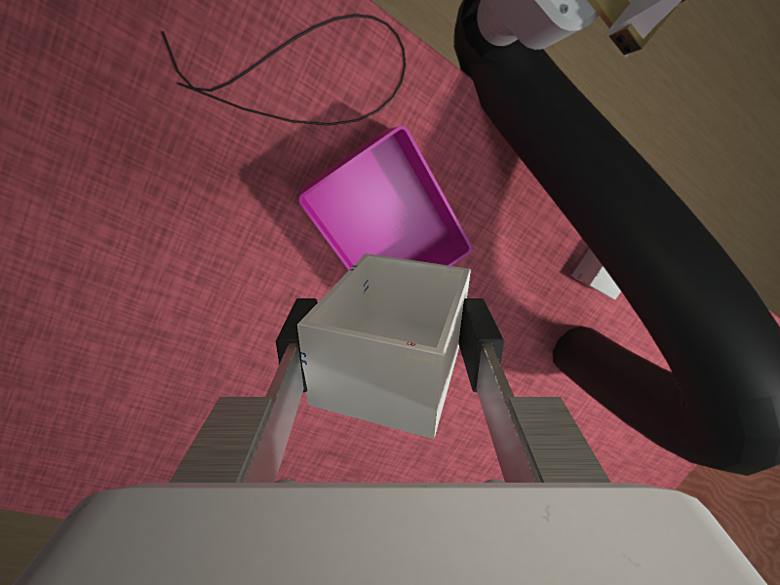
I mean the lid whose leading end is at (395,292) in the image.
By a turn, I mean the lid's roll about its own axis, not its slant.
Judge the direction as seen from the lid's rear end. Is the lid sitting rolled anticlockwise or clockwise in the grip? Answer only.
Anticlockwise

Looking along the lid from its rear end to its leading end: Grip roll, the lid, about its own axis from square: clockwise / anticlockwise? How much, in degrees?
Anticlockwise, 18°

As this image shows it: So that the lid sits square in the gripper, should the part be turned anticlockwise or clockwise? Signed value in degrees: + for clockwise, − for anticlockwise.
-18
